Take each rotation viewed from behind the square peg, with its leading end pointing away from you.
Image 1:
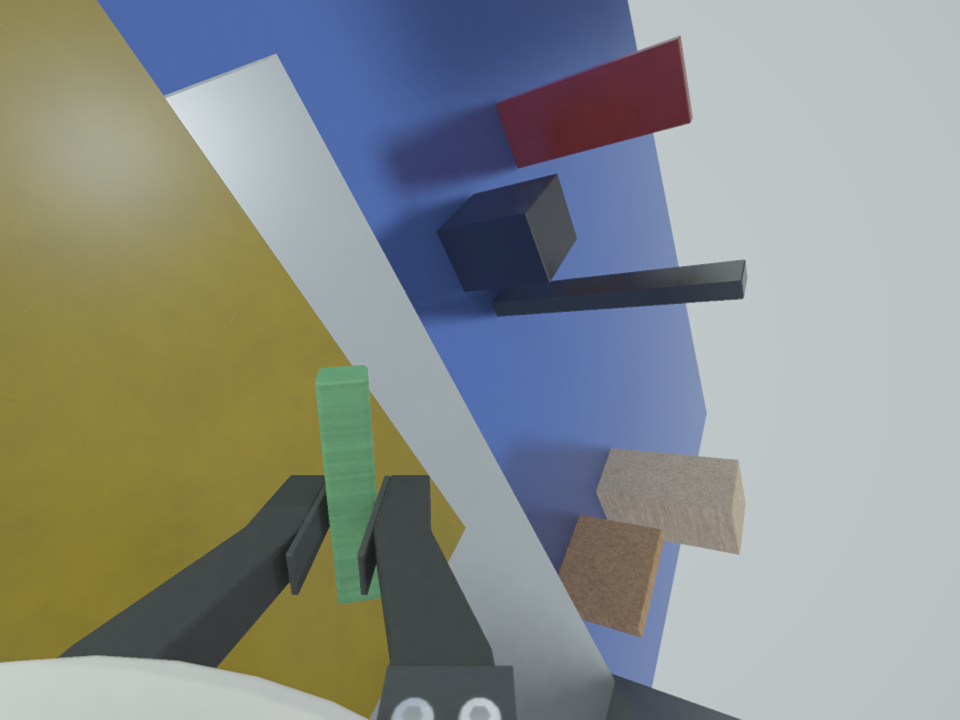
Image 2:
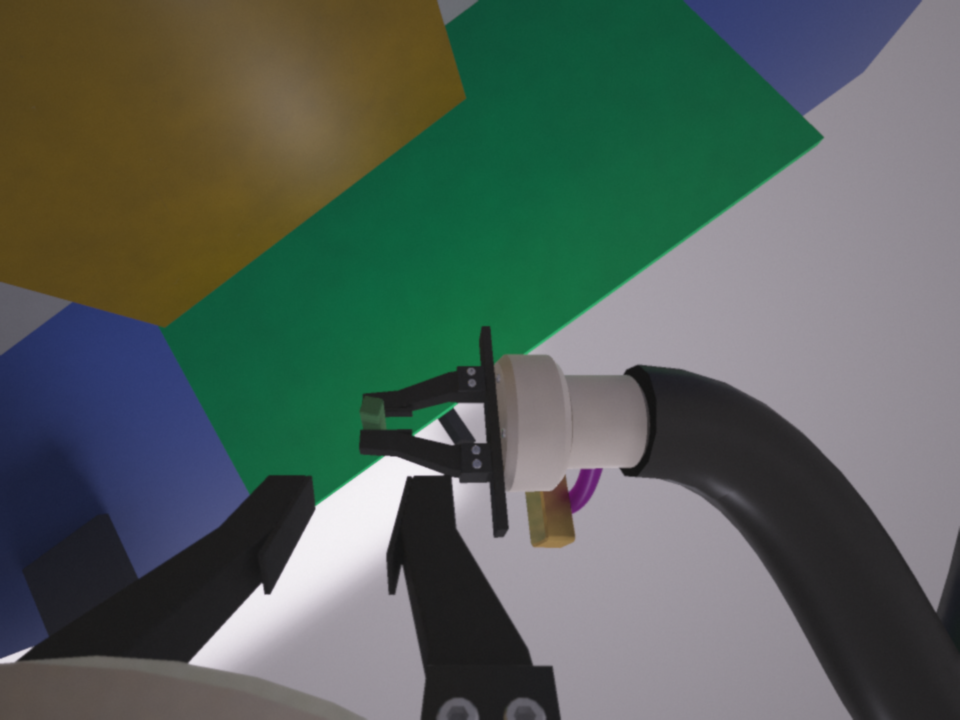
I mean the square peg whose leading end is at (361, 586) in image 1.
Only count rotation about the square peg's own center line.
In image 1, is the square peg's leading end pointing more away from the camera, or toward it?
Away
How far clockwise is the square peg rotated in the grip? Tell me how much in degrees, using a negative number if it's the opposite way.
-13
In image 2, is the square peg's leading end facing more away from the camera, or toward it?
Toward
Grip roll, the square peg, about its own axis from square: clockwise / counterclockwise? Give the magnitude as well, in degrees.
Counterclockwise, 13 deg
